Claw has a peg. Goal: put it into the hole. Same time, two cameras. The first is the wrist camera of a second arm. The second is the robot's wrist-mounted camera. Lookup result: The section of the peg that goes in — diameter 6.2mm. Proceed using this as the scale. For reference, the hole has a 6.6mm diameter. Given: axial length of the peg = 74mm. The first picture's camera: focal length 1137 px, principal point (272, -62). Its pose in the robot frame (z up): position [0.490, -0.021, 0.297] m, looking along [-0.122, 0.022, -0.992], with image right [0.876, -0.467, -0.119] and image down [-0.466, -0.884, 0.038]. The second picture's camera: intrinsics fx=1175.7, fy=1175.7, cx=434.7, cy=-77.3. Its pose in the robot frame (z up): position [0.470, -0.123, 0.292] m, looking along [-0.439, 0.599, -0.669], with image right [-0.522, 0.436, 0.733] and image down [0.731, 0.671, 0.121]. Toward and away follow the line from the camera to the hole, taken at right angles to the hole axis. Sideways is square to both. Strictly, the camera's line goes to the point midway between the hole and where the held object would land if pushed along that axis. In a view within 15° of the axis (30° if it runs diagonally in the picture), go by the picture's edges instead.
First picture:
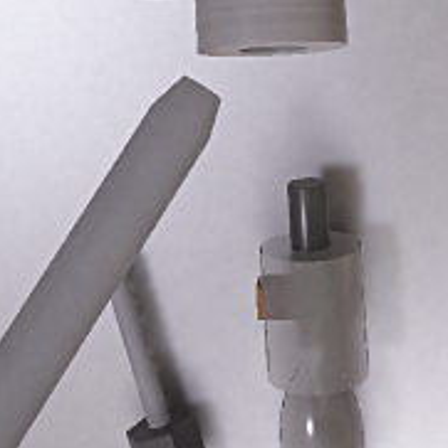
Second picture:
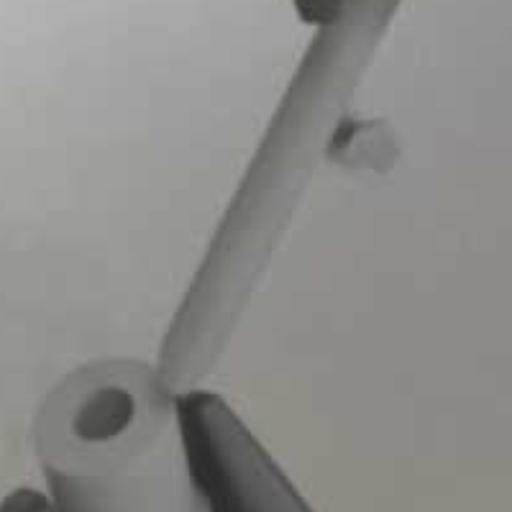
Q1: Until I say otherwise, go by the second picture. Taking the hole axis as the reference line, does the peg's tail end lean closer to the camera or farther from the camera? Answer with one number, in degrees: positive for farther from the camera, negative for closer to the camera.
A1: 8
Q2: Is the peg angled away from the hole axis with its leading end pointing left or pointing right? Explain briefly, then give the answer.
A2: Leading end at (174, 381)
30 mm back along its center line: (296, 138)
If it were straight, that would be at (128, 166)
The difference has a component of 176.7 px right
At about 10.56 px/mm, that's 176.7 / 10.56 = 16.7 mm
Its tail end leans asin(16.7 / 30) = 34° that way, so its leading end points left
Answer: Left
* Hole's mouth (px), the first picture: (272, 49)
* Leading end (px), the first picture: (202, 87)
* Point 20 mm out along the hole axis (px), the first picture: (283, 263)
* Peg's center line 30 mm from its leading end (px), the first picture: (14, 384)
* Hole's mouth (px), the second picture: (102, 413)
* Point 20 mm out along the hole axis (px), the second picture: (67, 280)
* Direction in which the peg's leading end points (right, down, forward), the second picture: [-0.45, 0.88, 0.15]
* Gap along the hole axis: 3.6 mm
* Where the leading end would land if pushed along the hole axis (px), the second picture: (178, 403)
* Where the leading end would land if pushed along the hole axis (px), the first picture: (201, 48)
